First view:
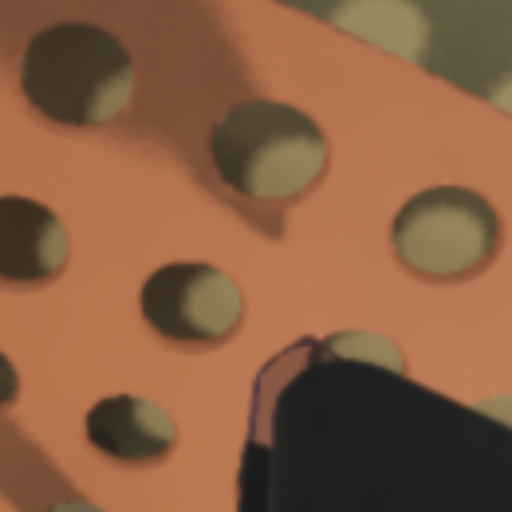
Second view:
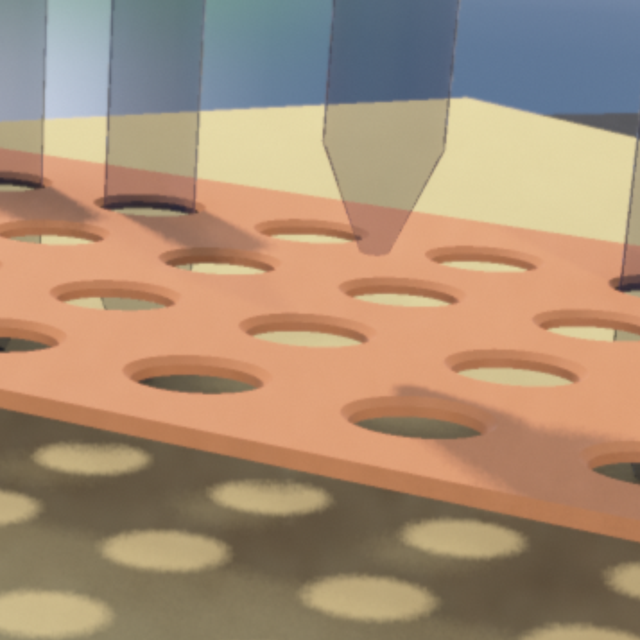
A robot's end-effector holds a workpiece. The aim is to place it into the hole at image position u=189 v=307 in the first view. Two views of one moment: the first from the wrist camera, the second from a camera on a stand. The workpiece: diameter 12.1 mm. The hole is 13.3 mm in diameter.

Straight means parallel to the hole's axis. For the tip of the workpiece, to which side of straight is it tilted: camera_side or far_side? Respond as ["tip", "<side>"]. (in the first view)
["tip", "far_side"]
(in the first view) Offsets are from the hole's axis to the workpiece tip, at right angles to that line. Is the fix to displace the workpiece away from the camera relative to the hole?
Yes
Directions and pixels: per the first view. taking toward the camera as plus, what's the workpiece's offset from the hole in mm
+3.9 mm
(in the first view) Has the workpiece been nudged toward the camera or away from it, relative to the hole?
Toward it
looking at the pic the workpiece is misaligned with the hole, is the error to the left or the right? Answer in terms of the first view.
to the right
